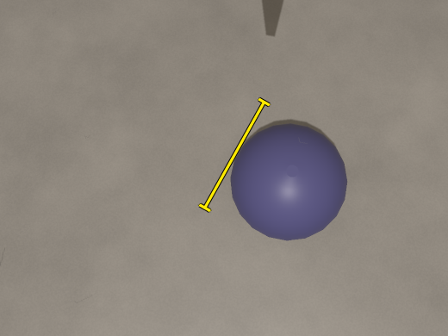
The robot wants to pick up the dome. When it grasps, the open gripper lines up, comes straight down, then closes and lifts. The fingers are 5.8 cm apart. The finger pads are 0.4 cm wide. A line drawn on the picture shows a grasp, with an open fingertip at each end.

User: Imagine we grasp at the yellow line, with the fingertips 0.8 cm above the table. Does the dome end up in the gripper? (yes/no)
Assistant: no
